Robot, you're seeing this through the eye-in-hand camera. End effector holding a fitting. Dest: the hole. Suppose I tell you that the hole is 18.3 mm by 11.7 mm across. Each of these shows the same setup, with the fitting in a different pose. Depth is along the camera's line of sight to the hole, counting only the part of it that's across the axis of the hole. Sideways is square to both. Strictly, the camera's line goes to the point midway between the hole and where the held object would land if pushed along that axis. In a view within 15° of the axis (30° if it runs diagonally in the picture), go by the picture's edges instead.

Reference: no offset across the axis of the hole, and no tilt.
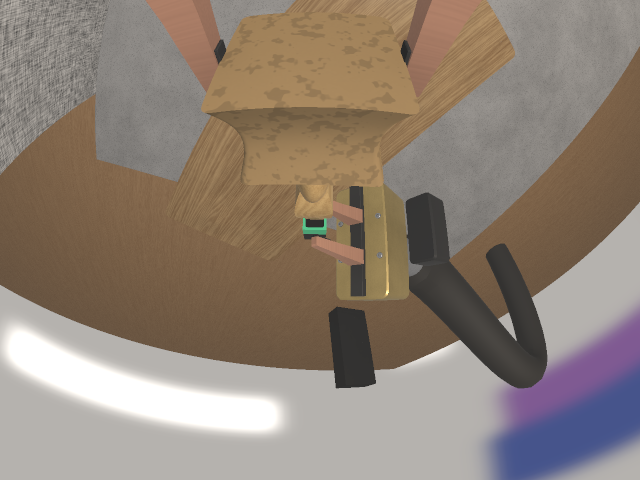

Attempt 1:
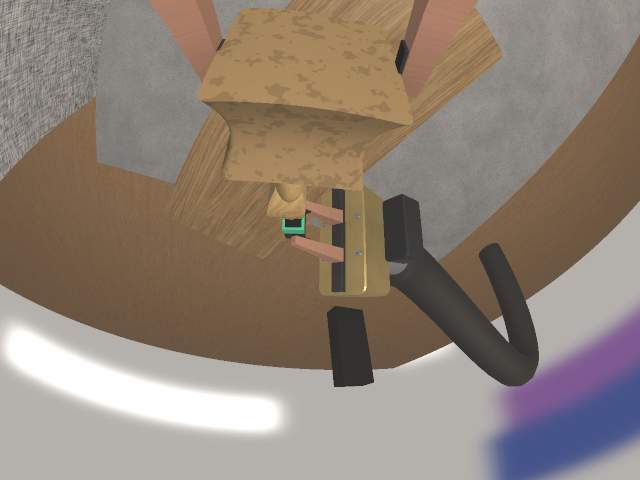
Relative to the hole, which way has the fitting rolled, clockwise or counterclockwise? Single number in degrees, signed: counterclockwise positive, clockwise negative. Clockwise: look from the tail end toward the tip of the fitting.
0
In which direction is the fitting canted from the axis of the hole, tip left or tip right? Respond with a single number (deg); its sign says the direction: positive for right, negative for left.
-9
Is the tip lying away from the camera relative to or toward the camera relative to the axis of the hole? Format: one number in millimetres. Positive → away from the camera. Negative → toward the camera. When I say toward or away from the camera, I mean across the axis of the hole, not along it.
-3.7
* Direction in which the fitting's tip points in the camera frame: [-0.18, 0.26, 0.95]

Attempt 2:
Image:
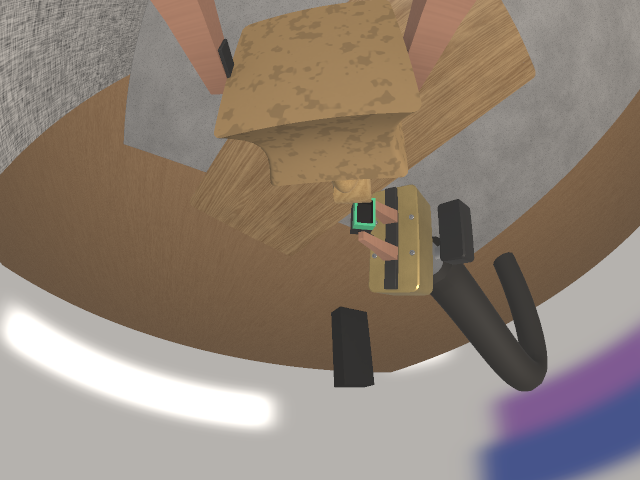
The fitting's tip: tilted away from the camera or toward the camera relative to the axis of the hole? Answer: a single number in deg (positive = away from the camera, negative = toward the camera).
11
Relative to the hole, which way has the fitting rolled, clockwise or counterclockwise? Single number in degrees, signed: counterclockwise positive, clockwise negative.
3
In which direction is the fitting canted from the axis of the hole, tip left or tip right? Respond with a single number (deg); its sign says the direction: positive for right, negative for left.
10
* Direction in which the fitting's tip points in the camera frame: [0.23, 0.15, 0.96]

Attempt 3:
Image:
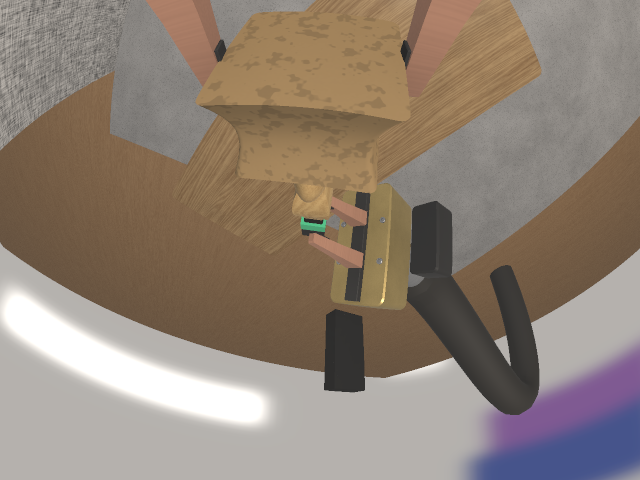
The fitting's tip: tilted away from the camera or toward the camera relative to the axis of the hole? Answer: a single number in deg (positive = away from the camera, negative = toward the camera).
0
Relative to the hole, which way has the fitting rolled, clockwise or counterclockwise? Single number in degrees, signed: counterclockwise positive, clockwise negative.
0
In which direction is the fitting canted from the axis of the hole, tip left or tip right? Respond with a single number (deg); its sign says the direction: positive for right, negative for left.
0
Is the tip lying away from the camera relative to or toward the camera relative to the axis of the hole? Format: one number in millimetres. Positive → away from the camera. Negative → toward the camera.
0.0
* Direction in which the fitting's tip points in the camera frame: [-0.01, 0.26, 0.97]

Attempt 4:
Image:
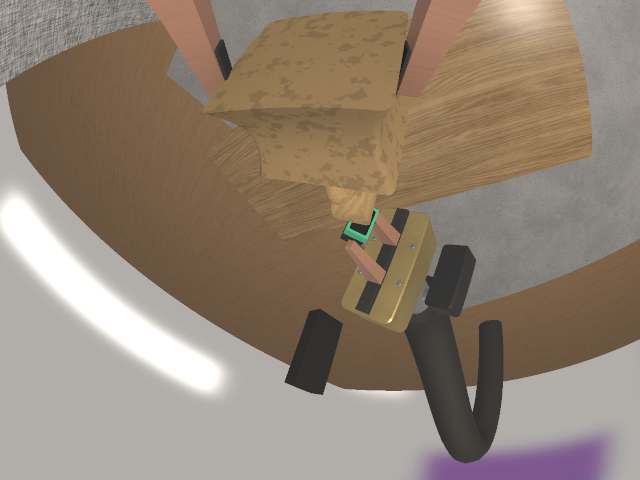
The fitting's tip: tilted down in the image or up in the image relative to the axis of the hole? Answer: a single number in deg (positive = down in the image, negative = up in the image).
4
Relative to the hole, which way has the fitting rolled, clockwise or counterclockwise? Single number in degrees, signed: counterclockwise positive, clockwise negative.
9
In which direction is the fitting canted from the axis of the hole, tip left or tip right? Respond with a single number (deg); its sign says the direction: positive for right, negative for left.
19
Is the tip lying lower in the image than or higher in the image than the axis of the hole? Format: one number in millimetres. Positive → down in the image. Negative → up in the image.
-0.6
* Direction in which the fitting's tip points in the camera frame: [0.26, 0.29, 0.92]

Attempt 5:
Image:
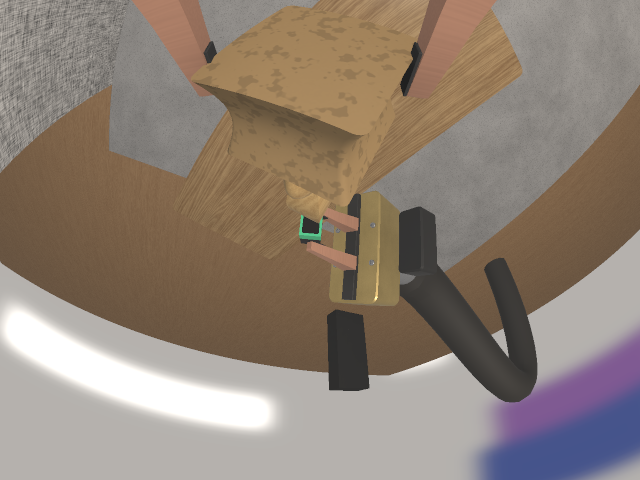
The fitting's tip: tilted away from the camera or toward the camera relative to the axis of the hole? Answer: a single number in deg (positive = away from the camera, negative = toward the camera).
0
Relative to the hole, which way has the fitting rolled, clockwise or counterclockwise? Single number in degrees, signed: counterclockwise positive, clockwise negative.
-23
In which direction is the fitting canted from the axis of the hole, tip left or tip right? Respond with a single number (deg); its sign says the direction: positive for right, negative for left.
0
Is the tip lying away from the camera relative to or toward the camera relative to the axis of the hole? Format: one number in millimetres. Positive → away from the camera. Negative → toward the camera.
-1.0
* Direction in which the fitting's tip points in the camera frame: [-0.01, 0.26, 0.96]

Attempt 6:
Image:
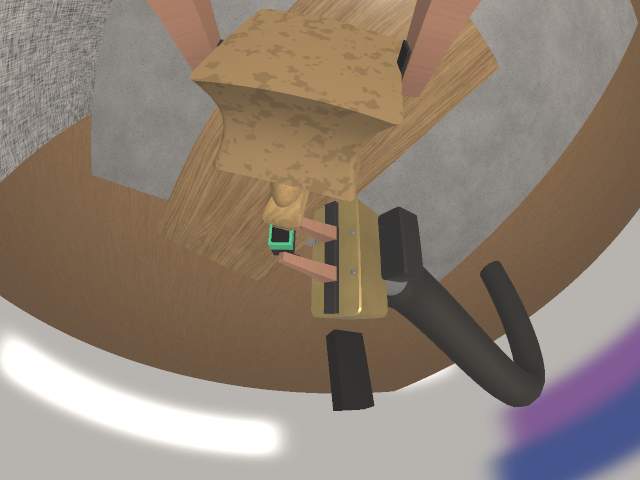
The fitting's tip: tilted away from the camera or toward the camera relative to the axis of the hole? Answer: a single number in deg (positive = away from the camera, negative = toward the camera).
4
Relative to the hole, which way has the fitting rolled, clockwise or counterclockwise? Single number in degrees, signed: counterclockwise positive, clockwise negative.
-10
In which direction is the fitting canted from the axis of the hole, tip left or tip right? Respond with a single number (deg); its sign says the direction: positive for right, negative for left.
-9
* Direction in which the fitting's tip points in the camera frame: [-0.18, 0.33, 0.93]

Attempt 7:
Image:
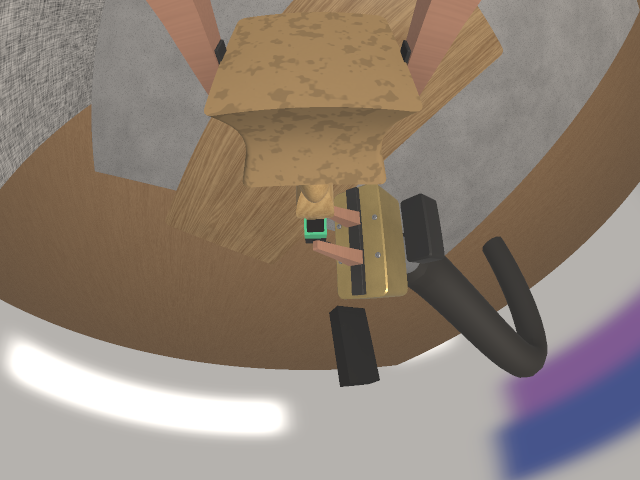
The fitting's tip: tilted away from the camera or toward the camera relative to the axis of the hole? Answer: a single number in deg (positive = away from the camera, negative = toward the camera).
0
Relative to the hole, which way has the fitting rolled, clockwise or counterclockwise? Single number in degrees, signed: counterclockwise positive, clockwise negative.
0
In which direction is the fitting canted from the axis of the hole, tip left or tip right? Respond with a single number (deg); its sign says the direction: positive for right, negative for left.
0
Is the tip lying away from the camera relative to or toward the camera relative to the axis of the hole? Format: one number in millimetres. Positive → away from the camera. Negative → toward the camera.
0.3
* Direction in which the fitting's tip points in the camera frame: [-0.01, 0.26, 0.97]
